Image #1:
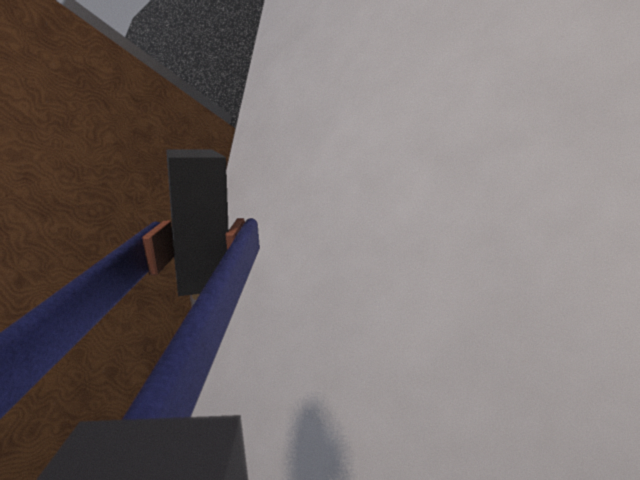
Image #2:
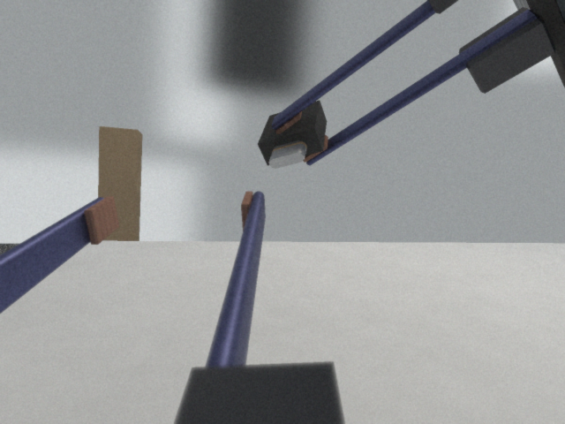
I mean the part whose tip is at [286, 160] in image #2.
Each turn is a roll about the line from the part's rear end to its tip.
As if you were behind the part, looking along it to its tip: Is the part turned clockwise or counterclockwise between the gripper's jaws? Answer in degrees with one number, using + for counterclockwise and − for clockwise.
20
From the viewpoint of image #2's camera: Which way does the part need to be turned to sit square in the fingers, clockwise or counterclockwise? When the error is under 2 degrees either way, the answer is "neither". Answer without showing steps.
Counterclockwise
